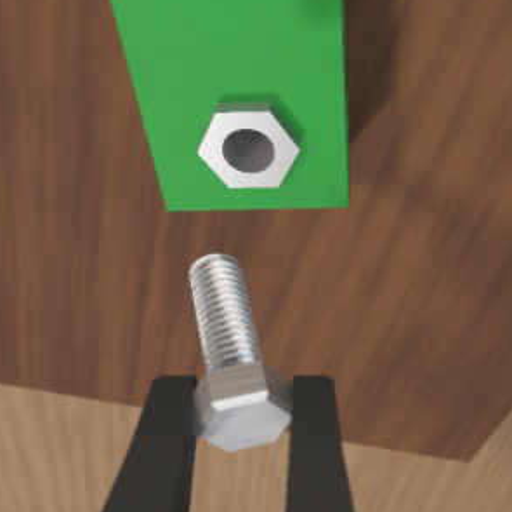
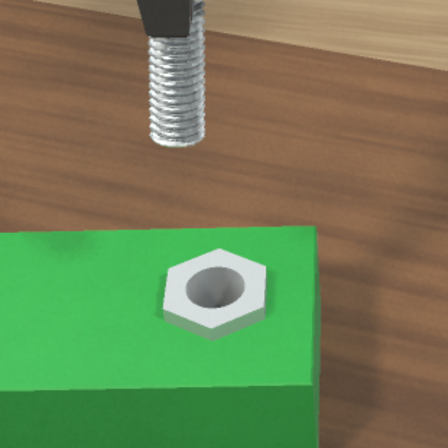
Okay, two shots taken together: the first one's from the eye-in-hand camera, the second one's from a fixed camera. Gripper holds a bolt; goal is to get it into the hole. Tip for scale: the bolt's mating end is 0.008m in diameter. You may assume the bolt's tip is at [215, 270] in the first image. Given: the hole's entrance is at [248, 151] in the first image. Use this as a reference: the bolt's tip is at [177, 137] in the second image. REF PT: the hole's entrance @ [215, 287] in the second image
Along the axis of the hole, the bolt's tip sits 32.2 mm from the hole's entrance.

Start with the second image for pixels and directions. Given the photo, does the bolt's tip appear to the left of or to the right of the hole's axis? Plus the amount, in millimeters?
Left, 2.8 mm
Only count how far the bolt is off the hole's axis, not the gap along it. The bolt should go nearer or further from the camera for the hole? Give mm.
Further, 2.0 mm.
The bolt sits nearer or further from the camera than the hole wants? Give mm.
Nearer, 2.0 mm.
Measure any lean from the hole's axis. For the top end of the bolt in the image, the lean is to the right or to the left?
right
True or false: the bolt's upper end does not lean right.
false
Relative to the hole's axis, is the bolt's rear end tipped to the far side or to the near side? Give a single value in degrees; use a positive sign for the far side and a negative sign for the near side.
13
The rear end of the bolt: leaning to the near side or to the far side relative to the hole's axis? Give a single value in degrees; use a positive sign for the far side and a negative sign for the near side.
13
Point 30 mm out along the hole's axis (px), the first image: [234, 271]
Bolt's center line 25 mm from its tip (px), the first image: [242, 407]
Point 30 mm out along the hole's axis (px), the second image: [197, 138]
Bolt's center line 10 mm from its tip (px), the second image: [177, 72]
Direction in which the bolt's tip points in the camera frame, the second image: [-0.04, 0.90, 0.43]
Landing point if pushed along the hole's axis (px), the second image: [198, 298]
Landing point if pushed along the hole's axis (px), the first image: [233, 139]
